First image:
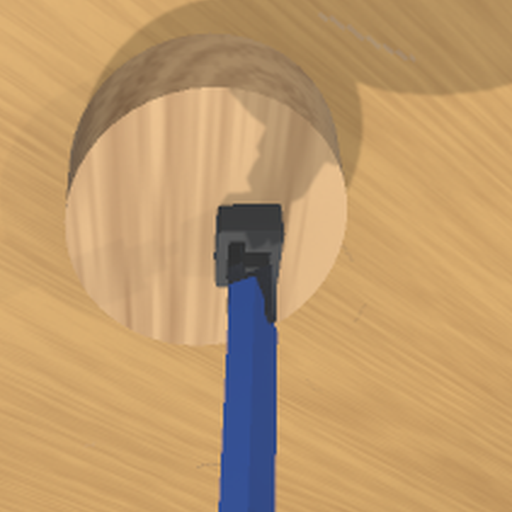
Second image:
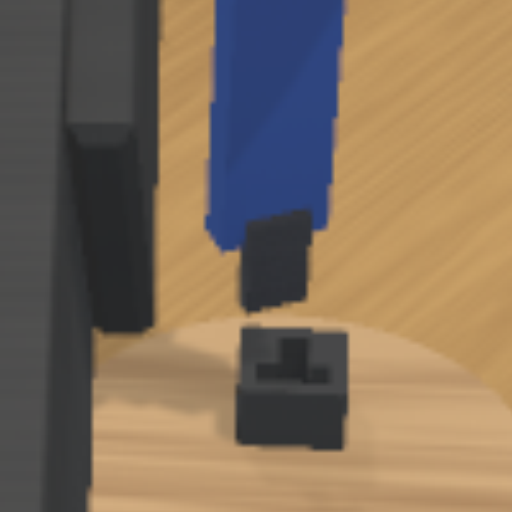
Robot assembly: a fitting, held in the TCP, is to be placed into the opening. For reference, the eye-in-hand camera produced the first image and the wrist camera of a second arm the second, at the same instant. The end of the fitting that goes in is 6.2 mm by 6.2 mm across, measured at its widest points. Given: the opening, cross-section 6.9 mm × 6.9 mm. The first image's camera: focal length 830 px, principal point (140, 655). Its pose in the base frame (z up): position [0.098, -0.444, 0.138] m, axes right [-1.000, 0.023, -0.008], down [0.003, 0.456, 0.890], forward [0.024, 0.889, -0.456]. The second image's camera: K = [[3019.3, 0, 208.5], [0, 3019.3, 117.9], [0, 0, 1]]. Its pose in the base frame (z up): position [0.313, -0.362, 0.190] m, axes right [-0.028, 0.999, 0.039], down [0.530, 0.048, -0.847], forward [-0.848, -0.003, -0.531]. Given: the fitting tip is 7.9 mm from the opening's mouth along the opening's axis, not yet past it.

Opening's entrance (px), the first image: (248, 260)
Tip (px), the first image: (255, 275)
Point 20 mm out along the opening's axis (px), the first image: (255, 349)
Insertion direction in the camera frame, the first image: [0.01, -0.89, 0.46]
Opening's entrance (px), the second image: (293, 360)
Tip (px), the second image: (263, 288)
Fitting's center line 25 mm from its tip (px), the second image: (276, 69)
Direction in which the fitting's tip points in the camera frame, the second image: [-0.04, 0.81, 0.59]
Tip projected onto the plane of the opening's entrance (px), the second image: (259, 356)
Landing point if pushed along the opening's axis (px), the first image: (252, 241)
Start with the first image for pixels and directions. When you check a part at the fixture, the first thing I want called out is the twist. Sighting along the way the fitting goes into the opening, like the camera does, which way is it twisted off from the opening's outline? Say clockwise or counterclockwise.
counterclockwise
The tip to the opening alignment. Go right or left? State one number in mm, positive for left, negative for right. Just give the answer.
0.8
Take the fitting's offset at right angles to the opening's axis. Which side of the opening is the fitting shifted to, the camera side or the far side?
The camera side, 3.2 mm.
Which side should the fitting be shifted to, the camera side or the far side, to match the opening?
The far side, 3.2 mm.
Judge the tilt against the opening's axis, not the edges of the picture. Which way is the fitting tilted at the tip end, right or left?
Right
